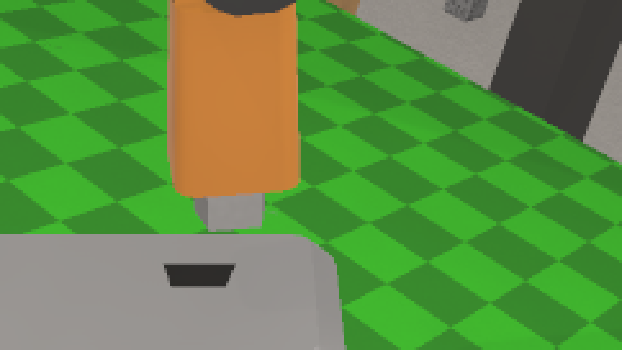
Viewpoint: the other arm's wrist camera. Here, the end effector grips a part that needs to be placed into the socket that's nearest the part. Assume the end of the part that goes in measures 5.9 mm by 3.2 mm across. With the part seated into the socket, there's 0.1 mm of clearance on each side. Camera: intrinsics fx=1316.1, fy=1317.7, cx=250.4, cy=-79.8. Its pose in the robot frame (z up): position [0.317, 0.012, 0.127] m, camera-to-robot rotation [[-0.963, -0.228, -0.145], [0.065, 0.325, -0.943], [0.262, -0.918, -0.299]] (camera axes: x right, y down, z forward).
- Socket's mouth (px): (199, 274)
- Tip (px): (232, 219)
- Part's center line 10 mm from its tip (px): (231, 108)
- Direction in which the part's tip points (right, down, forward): [0.00, 0.95, 0.30]
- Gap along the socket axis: 6.5 mm
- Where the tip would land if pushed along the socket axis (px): (232, 288)
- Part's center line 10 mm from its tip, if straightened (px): (231, 109)
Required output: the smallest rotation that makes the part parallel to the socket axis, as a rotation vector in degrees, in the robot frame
[0, 0, 0]
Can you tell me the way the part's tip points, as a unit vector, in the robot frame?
[-0.26, 0.03, -0.96]
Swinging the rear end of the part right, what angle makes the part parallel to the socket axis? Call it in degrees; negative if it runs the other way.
0.1
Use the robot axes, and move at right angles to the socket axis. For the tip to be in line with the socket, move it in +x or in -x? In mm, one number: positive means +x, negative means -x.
2.6
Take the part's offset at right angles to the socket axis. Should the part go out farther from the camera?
Yes
